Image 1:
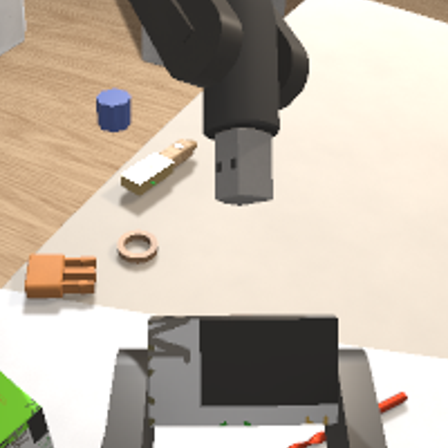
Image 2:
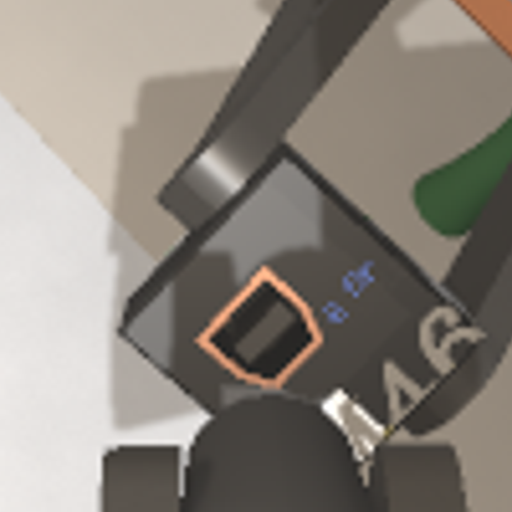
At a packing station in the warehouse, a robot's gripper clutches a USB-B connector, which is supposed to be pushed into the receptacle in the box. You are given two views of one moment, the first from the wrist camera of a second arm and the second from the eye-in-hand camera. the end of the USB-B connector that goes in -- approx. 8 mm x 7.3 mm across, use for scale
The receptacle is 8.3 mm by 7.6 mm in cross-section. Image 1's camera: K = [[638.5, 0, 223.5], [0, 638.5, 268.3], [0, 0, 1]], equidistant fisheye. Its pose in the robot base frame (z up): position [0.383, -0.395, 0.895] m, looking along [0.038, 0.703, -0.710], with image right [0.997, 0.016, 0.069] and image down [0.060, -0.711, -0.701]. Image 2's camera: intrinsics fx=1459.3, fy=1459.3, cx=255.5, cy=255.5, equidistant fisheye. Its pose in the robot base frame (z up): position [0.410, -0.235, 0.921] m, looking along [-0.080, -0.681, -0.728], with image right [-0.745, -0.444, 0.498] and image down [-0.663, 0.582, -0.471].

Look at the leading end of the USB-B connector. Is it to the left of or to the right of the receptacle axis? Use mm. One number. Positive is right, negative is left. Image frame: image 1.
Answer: -2.2
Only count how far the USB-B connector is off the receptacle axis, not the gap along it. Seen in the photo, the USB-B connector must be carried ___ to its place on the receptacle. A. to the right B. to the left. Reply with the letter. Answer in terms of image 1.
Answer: A
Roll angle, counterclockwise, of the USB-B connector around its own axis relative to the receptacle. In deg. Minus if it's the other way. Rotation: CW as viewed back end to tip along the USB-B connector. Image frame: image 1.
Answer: 43
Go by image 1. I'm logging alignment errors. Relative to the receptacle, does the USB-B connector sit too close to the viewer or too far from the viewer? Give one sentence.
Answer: It sits too far from the viewer.
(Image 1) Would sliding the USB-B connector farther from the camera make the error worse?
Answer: Yes
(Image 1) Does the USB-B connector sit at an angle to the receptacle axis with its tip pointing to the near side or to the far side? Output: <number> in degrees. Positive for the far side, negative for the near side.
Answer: 0
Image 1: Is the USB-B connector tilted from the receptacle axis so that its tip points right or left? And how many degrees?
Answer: 0°
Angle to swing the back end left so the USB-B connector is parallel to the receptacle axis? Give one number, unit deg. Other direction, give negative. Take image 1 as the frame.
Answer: 0
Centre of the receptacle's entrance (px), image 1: [255, 315]
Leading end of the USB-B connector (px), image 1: [241, 200]
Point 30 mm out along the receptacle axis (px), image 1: [253, 138]
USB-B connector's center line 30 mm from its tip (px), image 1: [239, 41]
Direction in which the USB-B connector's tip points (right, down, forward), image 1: [0.01, 1.00, -0.07]
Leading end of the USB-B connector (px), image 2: [265, 431]
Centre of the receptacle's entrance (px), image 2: [264, 334]
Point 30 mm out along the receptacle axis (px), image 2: [279, 425]
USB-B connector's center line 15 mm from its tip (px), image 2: [272, 491]
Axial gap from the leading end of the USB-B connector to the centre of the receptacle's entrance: 19.8 mm
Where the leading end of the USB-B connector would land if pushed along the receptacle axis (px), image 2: [257, 371]
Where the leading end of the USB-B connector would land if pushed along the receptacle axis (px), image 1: [242, 315]
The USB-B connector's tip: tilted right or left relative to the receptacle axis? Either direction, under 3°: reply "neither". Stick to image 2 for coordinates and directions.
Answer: neither
